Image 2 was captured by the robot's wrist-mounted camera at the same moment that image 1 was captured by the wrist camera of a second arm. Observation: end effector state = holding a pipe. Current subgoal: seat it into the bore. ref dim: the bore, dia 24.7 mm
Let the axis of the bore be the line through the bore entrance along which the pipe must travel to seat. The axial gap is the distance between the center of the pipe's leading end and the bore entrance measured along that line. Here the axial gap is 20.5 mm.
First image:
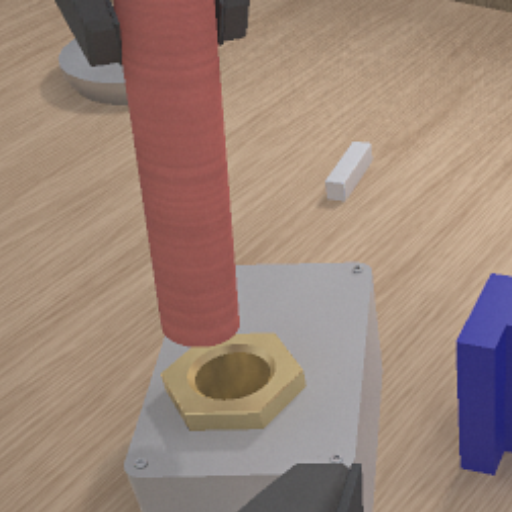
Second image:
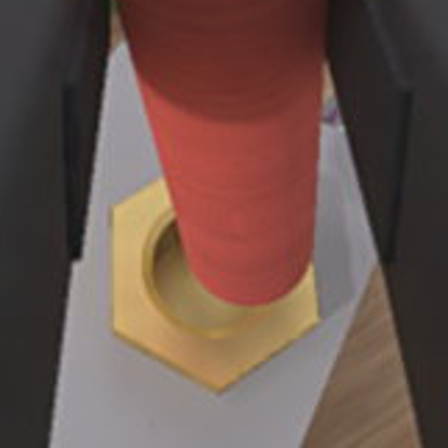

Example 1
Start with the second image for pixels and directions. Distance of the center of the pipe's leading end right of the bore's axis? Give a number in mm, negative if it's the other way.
5.5

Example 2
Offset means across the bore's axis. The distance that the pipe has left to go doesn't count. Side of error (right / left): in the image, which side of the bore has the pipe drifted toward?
Right

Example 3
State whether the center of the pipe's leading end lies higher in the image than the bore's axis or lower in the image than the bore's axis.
lower

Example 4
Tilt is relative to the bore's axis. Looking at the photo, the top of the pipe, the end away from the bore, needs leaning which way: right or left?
right

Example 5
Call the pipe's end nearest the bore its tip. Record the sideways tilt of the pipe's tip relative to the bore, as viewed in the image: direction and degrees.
Right, 7°

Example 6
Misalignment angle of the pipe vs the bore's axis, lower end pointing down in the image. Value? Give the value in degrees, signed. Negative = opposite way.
2
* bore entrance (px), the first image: x=231, y=371
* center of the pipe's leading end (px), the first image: x=200, y=324
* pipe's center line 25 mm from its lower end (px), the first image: x=192, y=254
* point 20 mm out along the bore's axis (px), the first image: x=219, y=322
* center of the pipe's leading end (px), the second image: x=249, y=239
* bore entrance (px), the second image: x=212, y=262
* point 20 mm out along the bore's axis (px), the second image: x=218, y=234
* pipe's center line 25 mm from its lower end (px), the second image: x=243, y=191
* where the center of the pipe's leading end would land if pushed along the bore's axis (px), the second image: x=240, y=268
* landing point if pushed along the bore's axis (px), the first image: x=214, y=374

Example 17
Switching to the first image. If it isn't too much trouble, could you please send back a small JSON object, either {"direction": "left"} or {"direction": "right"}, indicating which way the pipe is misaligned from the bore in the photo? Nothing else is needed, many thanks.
{"direction": "left"}

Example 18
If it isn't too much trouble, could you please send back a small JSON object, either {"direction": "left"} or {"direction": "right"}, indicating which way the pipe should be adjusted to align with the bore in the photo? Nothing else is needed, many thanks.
{"direction": "right"}
